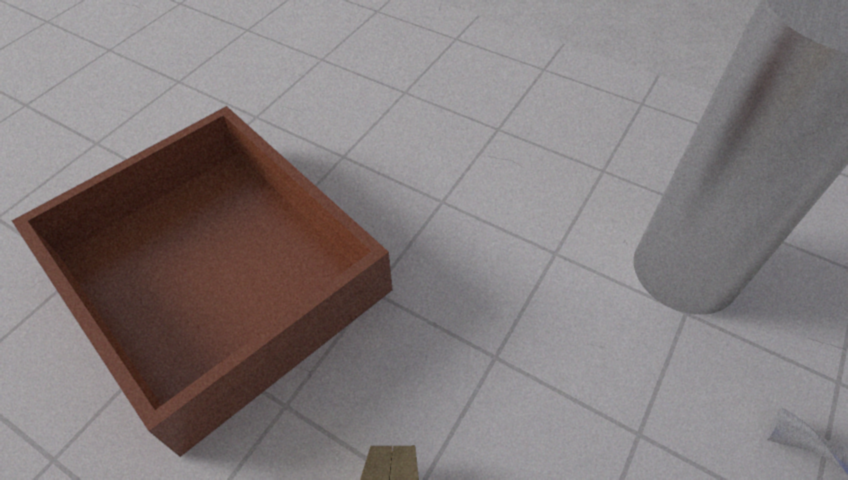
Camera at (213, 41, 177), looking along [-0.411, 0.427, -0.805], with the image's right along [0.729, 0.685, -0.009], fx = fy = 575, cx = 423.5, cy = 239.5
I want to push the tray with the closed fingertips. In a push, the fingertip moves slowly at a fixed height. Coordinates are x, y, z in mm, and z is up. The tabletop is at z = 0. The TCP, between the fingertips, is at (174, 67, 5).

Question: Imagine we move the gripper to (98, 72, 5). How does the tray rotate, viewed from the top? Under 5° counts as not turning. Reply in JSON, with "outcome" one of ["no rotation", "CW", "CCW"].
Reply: {"outcome": "no rotation"}
